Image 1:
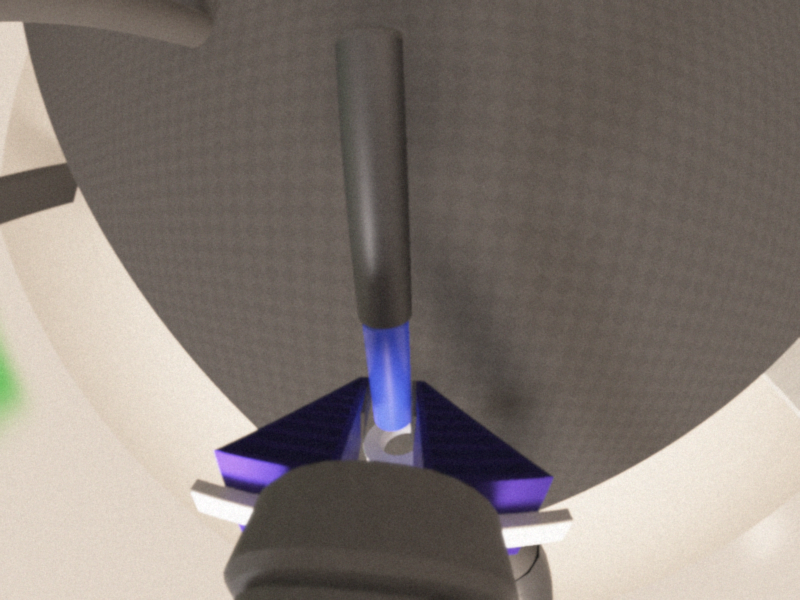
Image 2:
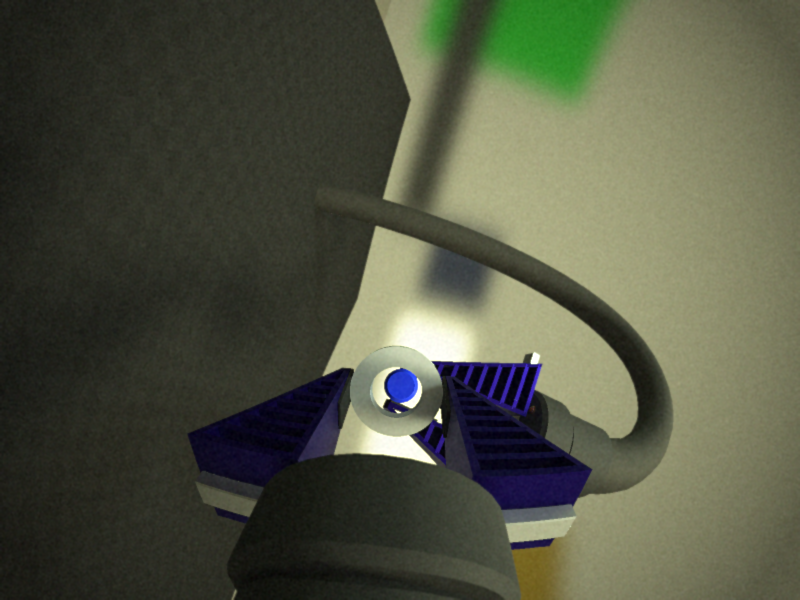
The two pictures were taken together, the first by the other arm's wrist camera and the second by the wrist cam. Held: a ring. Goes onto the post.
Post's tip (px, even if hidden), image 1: (393, 419)
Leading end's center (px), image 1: (400, 438)
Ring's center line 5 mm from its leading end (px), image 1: (402, 444)
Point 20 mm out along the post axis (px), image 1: (395, 443)
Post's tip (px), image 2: (401, 385)
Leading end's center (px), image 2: (396, 389)
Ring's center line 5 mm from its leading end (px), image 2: (396, 391)
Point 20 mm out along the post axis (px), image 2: (400, 384)
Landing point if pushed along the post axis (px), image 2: (397, 390)
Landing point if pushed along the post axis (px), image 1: (399, 418)

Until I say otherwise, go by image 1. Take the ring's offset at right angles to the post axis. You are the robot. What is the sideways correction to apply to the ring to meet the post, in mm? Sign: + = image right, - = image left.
-3.0 mm

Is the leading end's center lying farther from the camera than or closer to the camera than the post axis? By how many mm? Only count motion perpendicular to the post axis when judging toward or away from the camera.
0.4 mm farther

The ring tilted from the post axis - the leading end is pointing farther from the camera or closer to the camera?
Farther

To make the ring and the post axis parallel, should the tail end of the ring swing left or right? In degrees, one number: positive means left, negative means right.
11.1

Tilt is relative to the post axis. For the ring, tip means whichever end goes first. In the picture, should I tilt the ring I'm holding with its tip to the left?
No

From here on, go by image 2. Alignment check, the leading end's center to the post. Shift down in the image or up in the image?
Up

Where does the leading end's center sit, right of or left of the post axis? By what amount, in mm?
1.8 mm left

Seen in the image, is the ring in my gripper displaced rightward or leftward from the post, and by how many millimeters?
Leftward, 1.8 mm
